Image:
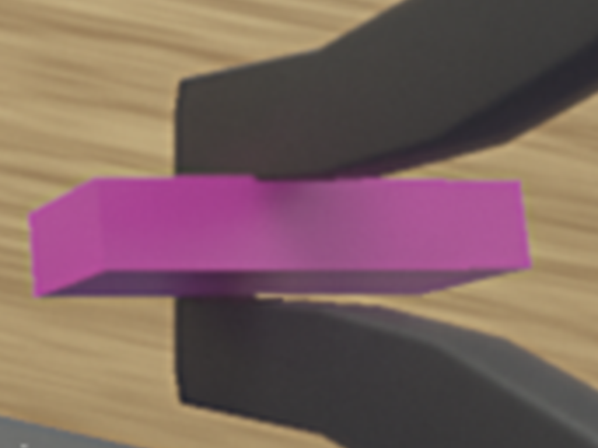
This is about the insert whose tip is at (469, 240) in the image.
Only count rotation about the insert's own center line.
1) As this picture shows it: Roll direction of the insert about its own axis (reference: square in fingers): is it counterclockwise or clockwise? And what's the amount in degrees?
Counterclockwise, 10.9°
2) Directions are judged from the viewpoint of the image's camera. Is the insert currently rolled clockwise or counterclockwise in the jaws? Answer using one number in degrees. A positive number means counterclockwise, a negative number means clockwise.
10.9
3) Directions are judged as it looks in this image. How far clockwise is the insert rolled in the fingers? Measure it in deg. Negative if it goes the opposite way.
-10.9
